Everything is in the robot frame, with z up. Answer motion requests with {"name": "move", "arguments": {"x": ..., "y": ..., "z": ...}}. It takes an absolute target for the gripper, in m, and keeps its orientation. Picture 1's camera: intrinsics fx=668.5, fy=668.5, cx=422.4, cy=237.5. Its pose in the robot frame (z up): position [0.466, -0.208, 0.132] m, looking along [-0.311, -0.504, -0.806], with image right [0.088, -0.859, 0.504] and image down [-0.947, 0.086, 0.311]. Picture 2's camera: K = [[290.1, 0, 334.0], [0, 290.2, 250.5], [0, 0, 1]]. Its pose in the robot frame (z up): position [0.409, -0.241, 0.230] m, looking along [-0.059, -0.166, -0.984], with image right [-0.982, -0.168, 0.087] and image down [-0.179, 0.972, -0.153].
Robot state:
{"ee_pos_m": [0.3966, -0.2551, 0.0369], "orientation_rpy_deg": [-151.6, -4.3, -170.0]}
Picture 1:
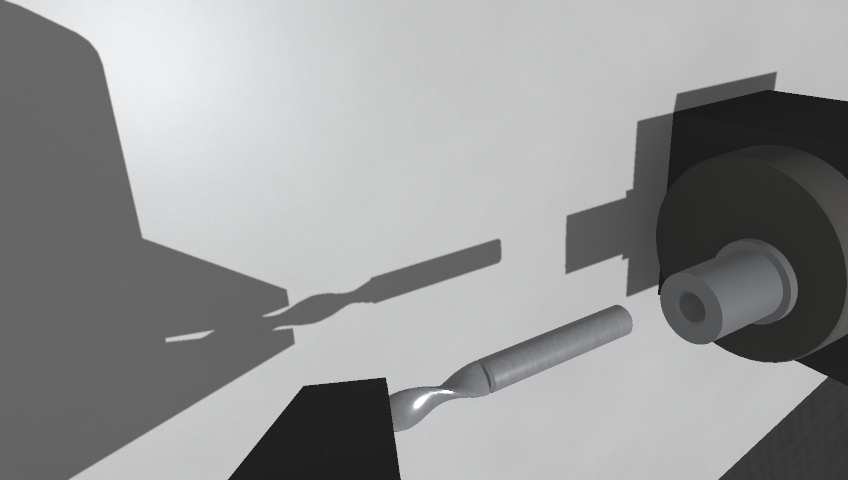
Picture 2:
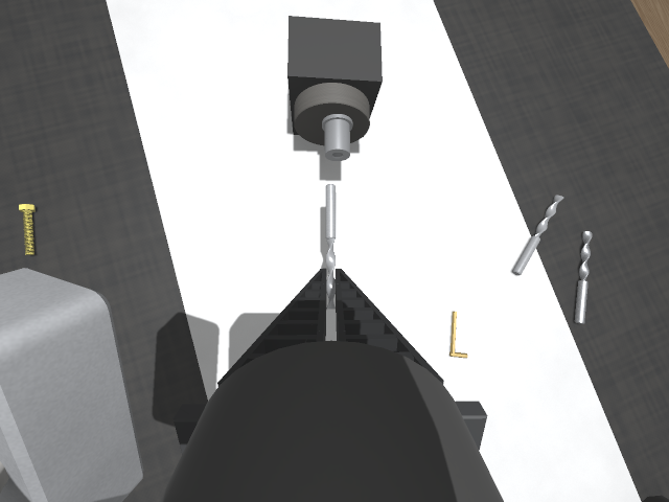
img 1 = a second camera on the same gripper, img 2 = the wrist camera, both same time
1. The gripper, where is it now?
[0.3966, -0.2551, 0.0369]
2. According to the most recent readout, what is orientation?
[-151.6, -4.3, -170.0]
